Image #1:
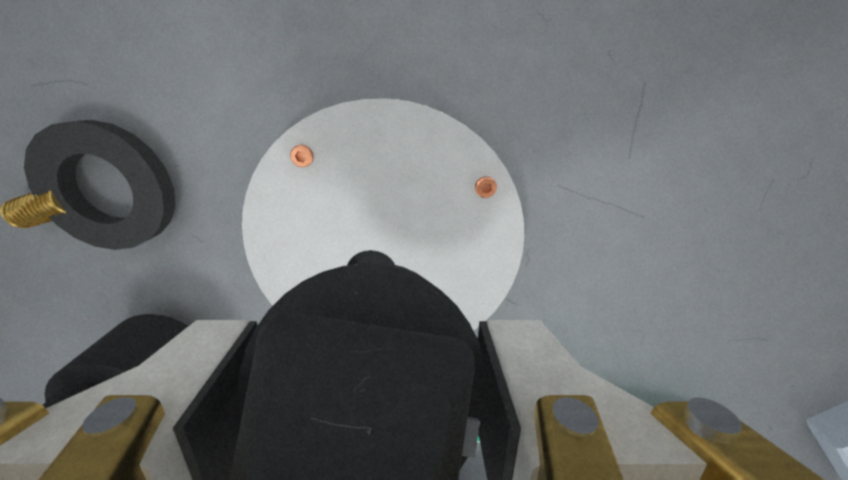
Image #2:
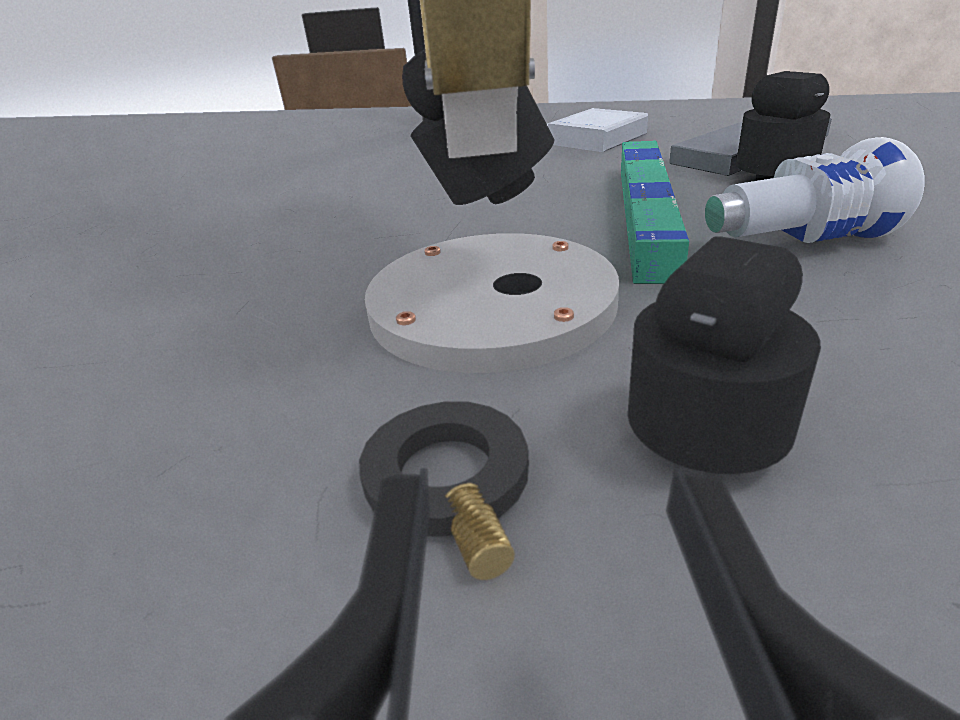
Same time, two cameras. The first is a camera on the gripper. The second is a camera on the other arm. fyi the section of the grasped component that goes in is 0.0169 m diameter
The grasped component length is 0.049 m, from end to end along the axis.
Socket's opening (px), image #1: (371, 273)
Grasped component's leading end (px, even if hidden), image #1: (377, 339)
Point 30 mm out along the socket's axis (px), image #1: (358, 332)
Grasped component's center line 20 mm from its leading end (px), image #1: (370, 364)
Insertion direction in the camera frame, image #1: [0.00, -0.38, 0.92]
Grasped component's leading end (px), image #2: (513, 189)
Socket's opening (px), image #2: (517, 283)
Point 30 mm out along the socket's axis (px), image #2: (513, 200)
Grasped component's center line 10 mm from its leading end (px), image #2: (497, 163)
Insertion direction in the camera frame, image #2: [0.08, 0.83, 0.55]
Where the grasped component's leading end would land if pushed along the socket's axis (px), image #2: (517, 277)
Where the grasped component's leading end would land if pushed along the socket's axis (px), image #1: (386, 275)
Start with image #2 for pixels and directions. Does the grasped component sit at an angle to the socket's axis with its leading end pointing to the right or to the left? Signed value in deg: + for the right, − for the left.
27
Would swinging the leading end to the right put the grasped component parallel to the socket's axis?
No
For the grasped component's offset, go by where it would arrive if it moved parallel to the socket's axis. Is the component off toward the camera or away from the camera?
away from the camera
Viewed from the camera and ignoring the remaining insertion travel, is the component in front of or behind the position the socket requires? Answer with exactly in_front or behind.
behind
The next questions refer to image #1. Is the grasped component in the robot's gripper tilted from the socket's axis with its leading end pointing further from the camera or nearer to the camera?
Further
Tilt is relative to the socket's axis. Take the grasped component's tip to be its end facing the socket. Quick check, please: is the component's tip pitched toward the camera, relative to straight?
No
